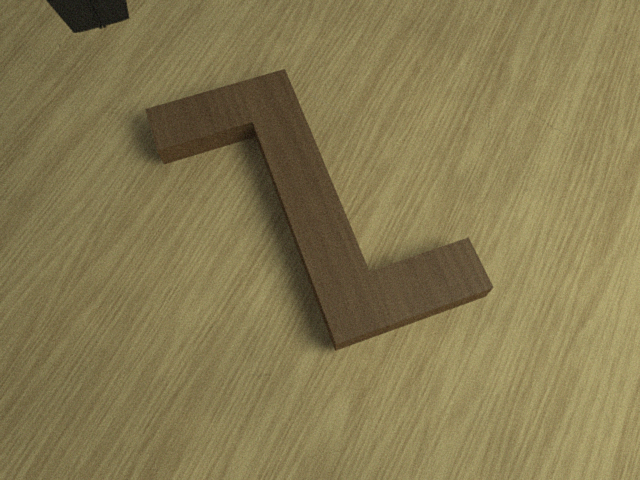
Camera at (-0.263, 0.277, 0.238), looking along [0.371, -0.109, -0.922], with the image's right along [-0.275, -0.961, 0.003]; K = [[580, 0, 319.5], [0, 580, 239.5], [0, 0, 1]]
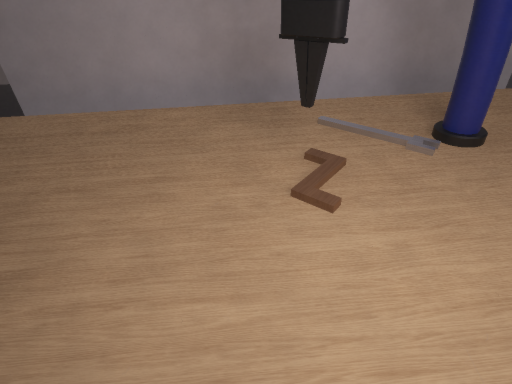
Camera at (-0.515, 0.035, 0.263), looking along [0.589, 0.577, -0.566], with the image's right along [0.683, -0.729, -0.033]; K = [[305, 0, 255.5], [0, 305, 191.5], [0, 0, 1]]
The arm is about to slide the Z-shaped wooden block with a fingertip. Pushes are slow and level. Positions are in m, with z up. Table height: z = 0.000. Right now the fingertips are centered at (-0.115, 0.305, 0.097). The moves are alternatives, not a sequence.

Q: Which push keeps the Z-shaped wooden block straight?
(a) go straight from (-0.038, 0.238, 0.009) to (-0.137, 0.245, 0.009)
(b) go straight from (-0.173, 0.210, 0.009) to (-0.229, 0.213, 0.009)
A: (a)
